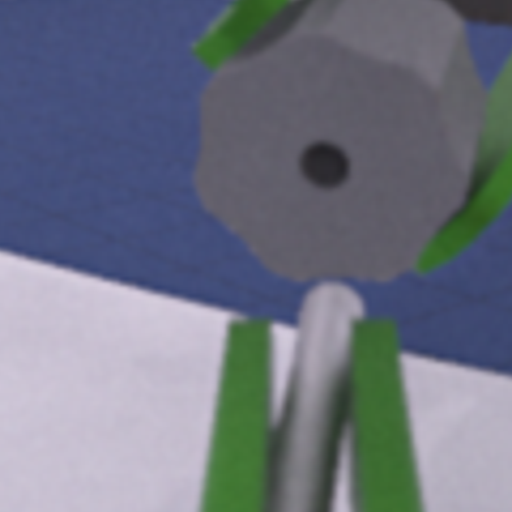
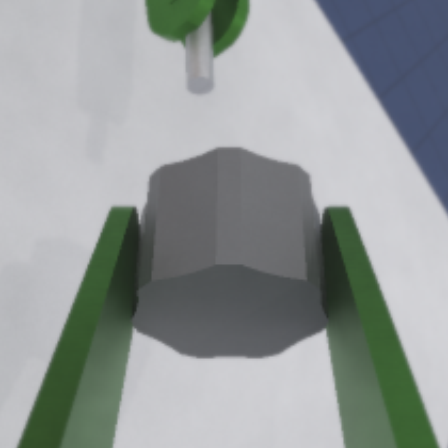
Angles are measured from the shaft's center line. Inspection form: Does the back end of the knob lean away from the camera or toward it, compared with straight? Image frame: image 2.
The back end leans 8° toward the camera.
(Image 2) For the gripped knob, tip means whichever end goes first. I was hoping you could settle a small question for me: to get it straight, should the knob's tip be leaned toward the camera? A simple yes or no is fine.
Yes
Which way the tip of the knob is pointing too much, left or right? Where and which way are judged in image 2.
It points too much to the right.
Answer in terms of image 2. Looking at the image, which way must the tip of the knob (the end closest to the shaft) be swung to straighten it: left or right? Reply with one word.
left
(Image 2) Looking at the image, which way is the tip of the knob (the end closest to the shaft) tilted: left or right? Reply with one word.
right
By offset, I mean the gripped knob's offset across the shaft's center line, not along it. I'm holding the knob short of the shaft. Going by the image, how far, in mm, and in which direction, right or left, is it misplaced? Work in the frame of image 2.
4.9 mm, right
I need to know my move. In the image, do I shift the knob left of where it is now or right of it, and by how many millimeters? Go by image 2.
Left of it, 4.9 mm
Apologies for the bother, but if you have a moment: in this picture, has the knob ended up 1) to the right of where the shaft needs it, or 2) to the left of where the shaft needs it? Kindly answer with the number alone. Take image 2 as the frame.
1
